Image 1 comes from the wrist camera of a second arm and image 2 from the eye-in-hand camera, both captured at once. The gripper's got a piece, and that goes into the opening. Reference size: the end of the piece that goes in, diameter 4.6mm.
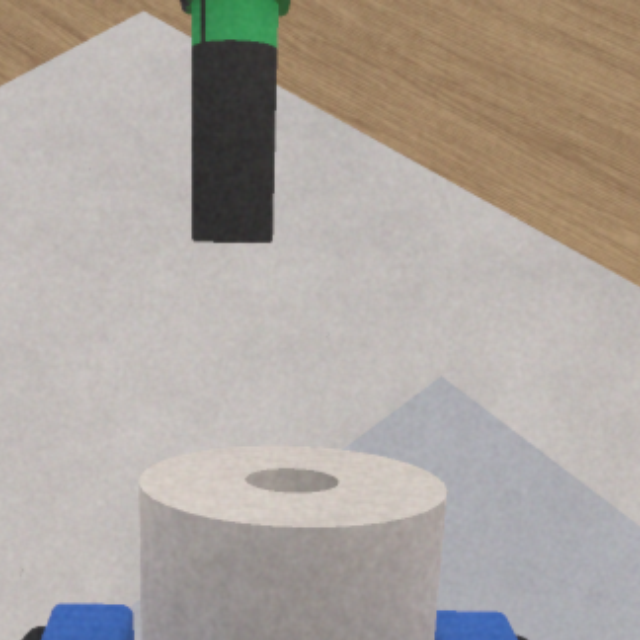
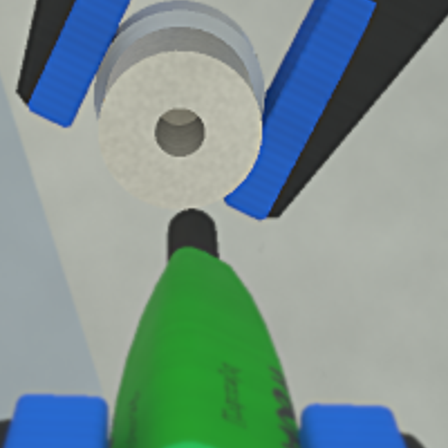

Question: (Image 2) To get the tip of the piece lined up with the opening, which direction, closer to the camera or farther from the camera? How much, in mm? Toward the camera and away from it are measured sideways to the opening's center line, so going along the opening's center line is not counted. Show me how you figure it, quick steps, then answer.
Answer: Image 2: tip at [191, 230], opening at [179, 132]
Image 1: tip at [232, 242], opening at [292, 480]
Let g be the gap along the axis, d the offset away from image 2's camera, and s the offset to the right in image 2
s ≈ 0.9 mm
In image 2 it looks 9.2 mm out along the axis: 0.28 g + 0.96 d - 0.01 s = 9.2
In image 1 it looks 13.4 mm out along the axis: 0.97 g + 0.22 d - 0.14 s = 13.4
Solving: g = 12.6 mm, d = 5.9 mm
=> Closer, 5.9 mm
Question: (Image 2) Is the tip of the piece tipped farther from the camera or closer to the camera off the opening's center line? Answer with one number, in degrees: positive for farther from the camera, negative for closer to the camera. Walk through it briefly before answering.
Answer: If it were straight, the piece would be seen about 21° from end-on
It's seen about 22° from end-on
Its rear end leans 22 - 21 = 1° farther from the camera, so its tip points closer to the camera
=> -1
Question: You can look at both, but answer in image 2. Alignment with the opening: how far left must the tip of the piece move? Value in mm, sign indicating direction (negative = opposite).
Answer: 0.9
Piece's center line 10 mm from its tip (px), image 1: [234, 50]
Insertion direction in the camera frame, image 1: [-0.02, 0.96, 0.28]
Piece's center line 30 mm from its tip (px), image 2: [198, 397]
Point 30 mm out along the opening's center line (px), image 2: [182, 241]
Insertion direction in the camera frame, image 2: [0.02, -0.38, 0.92]
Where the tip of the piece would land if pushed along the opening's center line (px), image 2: [190, 186]
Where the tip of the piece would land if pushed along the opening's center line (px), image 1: [228, 458]
